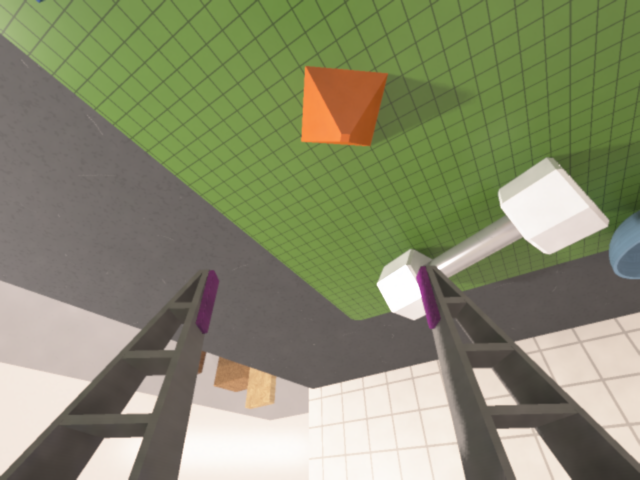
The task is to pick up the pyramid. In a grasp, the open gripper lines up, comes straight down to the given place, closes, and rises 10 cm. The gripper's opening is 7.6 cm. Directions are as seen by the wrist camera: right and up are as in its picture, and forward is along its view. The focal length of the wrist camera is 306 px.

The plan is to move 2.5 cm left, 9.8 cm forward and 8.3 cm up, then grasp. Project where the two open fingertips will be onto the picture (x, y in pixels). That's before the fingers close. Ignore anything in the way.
(229, 140) and (338, 139)

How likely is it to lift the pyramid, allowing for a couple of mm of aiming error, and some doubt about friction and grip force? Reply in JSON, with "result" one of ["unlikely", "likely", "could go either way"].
{"result": "unlikely"}
